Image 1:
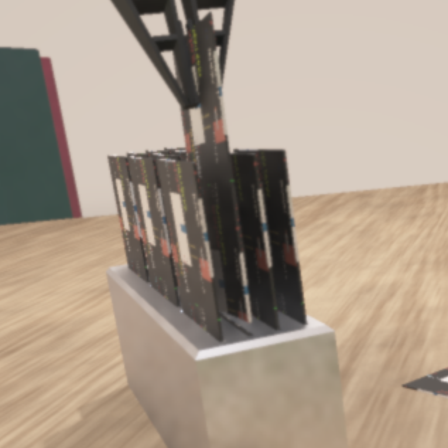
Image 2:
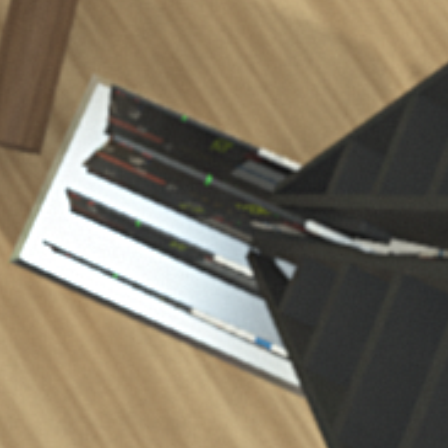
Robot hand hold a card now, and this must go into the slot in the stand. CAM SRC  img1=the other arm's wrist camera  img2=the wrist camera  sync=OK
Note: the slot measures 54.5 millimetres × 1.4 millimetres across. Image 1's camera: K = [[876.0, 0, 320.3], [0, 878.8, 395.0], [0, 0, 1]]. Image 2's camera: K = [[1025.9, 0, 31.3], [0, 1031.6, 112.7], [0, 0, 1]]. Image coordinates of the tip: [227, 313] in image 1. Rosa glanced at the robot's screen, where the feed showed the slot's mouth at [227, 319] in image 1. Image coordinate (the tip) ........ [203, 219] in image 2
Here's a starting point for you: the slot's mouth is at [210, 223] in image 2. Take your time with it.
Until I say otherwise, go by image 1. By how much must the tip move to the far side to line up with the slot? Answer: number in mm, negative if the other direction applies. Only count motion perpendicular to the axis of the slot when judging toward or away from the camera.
+1.7
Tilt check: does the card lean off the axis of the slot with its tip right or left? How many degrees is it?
left, 1.1°
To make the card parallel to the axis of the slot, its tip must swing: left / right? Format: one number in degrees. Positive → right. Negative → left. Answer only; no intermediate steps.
+1.1
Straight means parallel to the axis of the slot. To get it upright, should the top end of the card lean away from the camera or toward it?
toward
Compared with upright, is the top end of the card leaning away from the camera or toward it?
away
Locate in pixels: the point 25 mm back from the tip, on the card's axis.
[217, 235]
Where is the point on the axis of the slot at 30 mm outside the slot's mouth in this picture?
[213, 227]
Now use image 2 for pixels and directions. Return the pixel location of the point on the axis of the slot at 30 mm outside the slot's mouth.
[230, 215]
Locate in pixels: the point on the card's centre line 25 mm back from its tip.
[226, 221]
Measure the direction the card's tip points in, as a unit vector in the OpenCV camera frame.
[0.00, 0.09, 1.00]
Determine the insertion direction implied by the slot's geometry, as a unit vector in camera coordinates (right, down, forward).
[0.06, 0.15, 0.99]
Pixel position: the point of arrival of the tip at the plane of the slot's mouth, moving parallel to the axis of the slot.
[202, 219]
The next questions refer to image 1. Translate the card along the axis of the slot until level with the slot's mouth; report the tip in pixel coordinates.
[228, 320]
